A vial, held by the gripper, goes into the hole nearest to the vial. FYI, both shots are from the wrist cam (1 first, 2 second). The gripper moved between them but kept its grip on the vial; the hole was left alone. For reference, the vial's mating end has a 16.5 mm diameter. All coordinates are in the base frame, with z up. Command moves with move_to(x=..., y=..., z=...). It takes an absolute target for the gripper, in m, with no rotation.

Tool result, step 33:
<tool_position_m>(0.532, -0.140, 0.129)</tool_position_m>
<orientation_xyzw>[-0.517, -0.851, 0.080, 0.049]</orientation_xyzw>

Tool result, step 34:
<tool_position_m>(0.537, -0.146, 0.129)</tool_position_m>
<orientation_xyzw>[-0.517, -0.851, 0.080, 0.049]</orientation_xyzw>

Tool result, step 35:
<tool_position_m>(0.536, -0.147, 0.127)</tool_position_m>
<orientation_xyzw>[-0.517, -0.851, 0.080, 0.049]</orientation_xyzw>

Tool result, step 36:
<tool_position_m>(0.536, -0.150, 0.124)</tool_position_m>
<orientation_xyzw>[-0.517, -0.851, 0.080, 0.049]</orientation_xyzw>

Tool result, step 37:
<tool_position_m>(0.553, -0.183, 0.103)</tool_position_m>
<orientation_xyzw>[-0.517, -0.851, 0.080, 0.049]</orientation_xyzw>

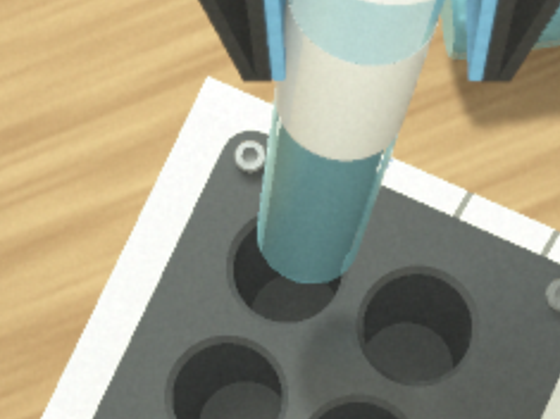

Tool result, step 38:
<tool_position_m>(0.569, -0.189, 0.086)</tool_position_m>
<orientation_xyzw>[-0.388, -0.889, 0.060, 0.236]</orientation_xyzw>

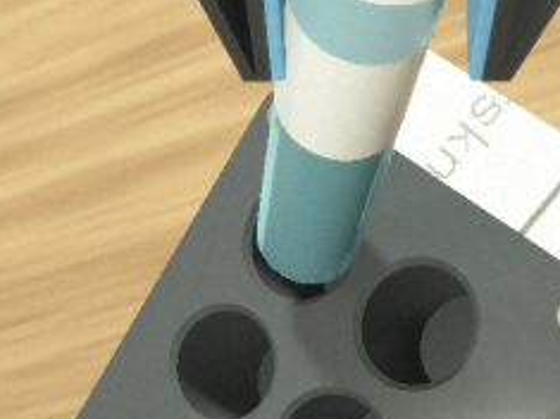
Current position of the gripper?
(0.569, -0.189, 0.086)

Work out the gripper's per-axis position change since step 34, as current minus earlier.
(0.032, -0.043, -0.043)

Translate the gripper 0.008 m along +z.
move_to(x=0.569, y=-0.189, z=0.094)
